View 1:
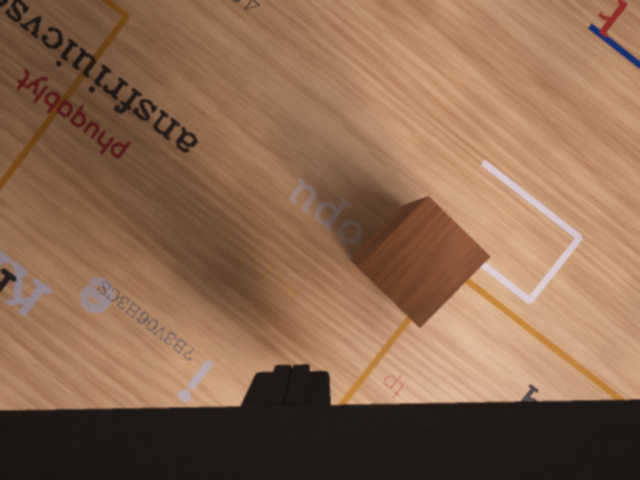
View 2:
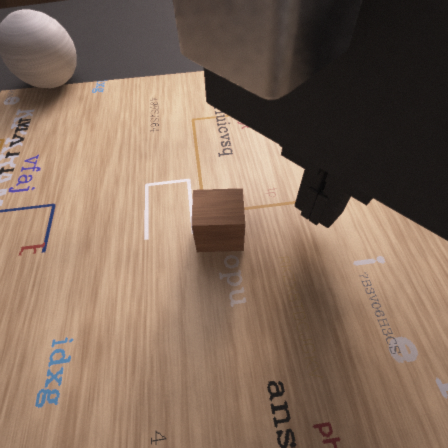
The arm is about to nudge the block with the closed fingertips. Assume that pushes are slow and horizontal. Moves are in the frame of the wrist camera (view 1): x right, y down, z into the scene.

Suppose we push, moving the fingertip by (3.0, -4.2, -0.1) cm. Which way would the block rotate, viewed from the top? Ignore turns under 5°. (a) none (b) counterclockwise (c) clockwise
c

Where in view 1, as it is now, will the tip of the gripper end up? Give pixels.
(390, 257)

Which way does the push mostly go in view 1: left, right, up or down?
up
